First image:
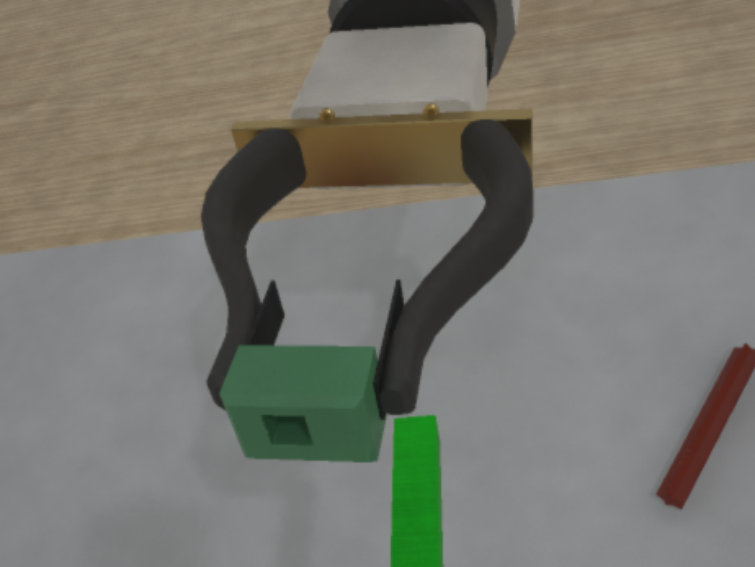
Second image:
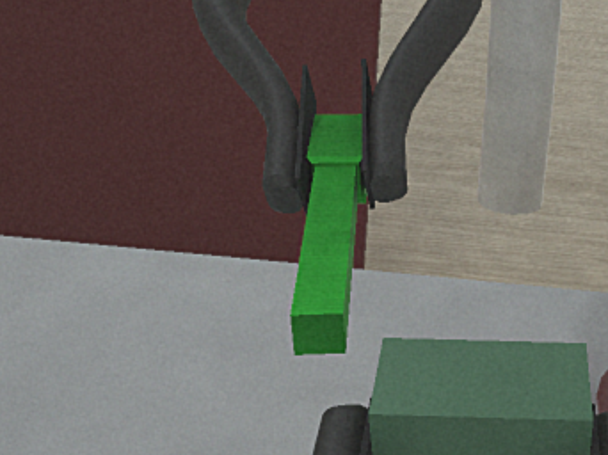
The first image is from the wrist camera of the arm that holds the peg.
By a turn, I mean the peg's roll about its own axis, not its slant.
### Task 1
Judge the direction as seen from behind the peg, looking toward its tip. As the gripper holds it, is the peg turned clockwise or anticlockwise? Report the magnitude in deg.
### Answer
6.0° anticlockwise
